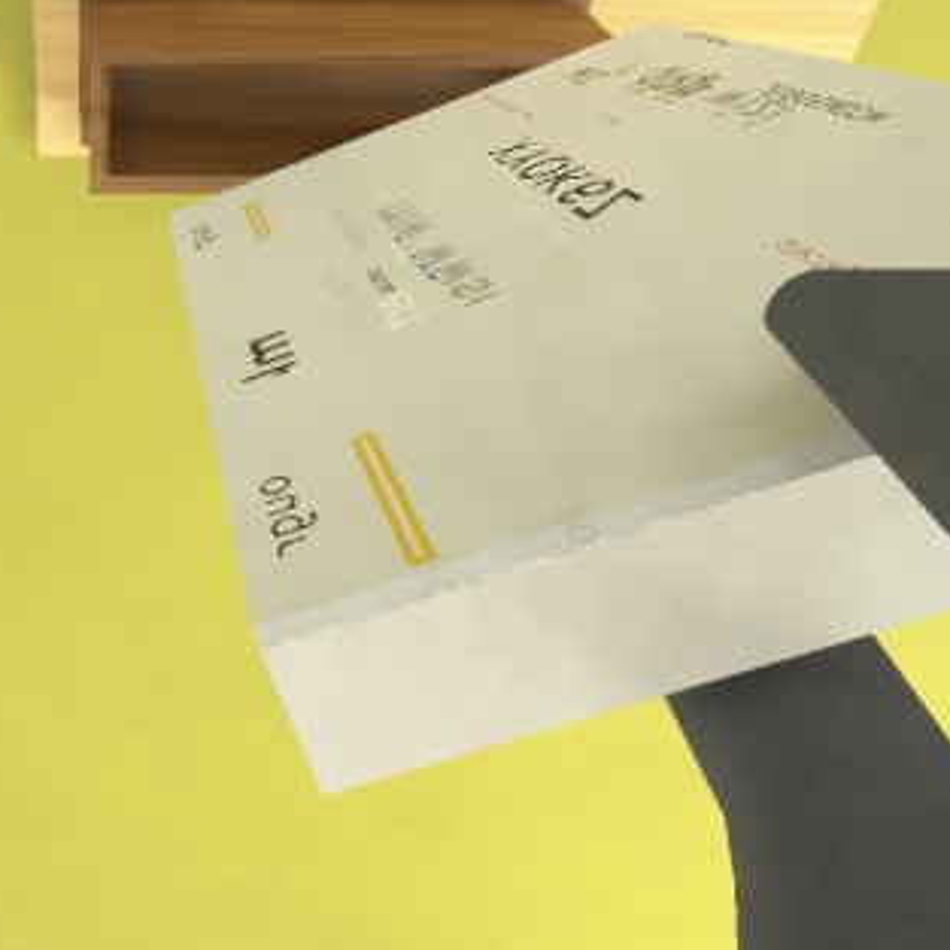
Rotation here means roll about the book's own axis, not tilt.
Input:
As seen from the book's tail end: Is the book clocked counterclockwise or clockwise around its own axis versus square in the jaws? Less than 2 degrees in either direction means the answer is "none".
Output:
Counterclockwise
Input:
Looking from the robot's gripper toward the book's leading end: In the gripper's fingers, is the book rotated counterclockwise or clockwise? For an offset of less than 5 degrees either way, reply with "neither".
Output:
Counterclockwise
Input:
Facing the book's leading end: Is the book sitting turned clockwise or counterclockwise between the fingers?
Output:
Clockwise
